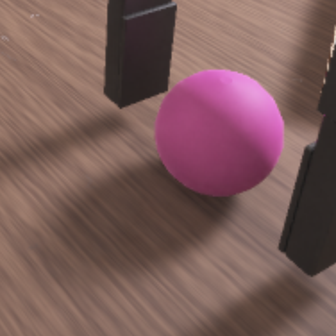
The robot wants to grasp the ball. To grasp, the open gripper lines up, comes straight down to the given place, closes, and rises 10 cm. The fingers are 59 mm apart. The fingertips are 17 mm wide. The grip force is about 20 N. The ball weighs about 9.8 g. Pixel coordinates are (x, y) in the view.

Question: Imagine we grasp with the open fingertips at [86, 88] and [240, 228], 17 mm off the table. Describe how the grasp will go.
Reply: It slips out as the fingers close.
